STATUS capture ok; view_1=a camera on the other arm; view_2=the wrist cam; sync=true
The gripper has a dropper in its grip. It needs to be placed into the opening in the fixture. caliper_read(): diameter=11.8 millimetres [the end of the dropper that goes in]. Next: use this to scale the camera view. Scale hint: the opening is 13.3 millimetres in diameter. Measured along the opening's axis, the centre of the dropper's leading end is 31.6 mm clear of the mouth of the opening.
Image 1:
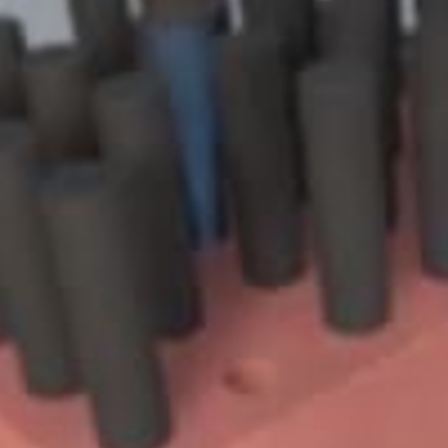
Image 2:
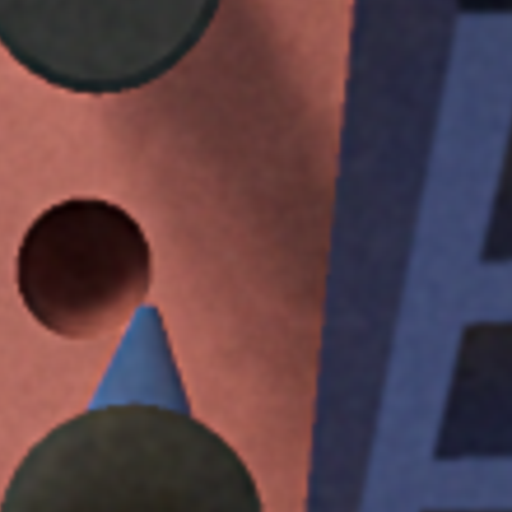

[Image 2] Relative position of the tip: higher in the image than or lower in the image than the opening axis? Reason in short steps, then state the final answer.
Tip at (147, 318), opening at (84, 270)
Gap along the axis ≈ 31.6 mm
Pushed straight in, it lands at (140, 242)
Its miss has a component of 28.3 px toward the top of the picture
Scale that way ≈ 10.85 px/mm
Offset = 28.3 / 10.85 = 2.6 mm
So: higher
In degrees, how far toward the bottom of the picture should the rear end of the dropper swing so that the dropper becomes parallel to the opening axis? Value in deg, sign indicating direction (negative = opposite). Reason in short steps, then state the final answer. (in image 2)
Tip at (147, 318)
30 mm back along its center line: (139, 423)
If it were straight, that would be at (155, 415)
The difference has a component of 8.3 px toward the bottom of the picture
At about 14.12 px/mm, that's 8.3 / 14.12 = 0.6 mm
Its rear end leans asin(0.6 / 30) = 1° that way, so its tip points toward the top of the picture
So: -1
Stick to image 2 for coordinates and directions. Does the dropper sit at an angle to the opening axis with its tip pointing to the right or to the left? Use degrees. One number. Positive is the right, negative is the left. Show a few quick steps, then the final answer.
Tip at (147, 318)
30 mm back along its center line: (139, 423)
If it were straight, that would be at (155, 415)
The difference has a component of 15.8 px to the left
At about 13.95 px/mm, that's 15.8 / 13.95 = 1.1 mm
Its rear end leans asin(1.1 / 30) = 2° that way, so its tip points to the right
So: +2
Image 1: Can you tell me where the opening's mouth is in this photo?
(252, 377)
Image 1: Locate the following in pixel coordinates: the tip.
(209, 252)
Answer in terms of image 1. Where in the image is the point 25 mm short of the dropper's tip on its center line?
(197, 145)
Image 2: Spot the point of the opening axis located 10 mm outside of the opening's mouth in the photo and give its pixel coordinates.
(83, 292)
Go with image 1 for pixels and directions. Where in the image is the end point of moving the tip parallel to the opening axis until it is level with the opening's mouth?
(228, 373)
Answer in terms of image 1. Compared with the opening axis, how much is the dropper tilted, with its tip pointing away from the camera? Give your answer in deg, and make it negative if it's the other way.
+1
